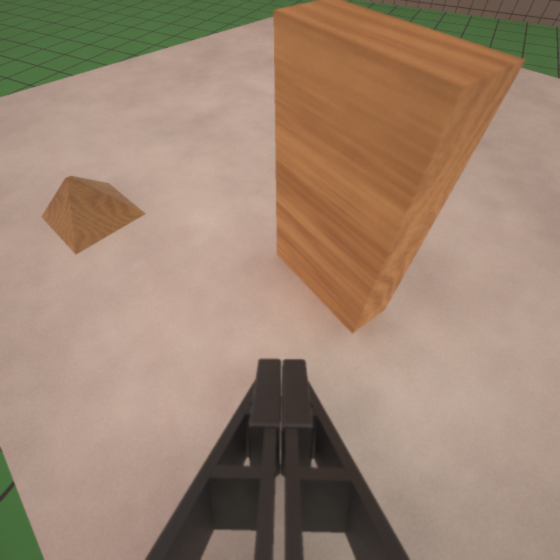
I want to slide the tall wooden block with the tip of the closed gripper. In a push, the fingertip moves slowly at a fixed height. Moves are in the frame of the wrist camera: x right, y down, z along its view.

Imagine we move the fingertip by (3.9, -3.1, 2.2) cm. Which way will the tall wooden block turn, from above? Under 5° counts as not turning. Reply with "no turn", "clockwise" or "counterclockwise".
counterclockwise
